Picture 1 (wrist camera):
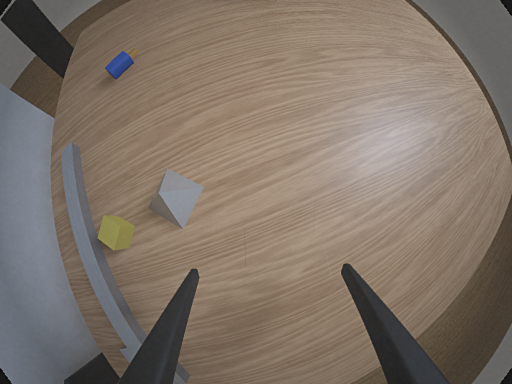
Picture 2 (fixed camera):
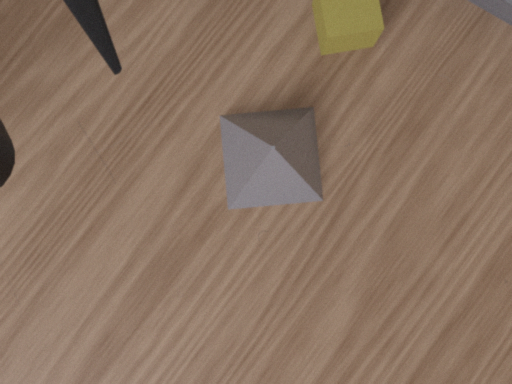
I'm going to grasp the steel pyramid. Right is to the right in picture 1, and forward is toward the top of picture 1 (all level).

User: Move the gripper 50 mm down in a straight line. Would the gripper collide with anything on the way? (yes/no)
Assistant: yes
